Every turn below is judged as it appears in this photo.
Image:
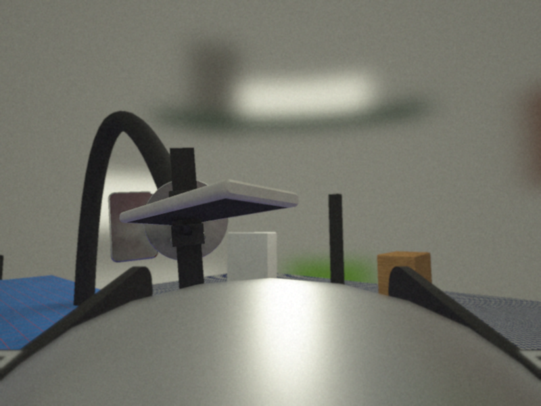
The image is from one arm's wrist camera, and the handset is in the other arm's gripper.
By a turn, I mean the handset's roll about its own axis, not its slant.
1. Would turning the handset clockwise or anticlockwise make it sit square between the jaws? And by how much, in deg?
Anticlockwise, 7 degrees
